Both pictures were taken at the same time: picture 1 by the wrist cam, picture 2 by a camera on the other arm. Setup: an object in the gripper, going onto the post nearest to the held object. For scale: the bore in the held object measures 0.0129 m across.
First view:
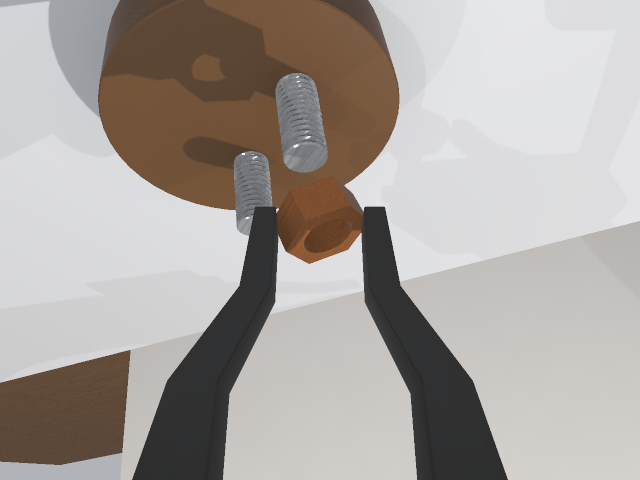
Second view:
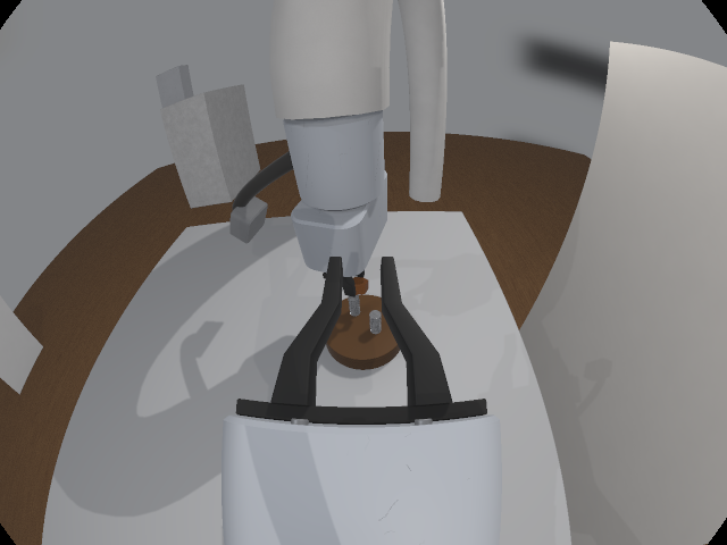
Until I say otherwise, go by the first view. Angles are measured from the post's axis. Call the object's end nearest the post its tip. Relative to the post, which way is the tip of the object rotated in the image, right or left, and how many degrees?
Left, 15 degrees
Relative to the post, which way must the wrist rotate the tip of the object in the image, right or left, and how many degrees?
Right, 15 degrees
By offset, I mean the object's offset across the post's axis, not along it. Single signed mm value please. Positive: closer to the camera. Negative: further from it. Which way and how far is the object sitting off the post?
-6
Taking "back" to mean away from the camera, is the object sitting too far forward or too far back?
too far back
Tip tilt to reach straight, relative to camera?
2° toward the camera.
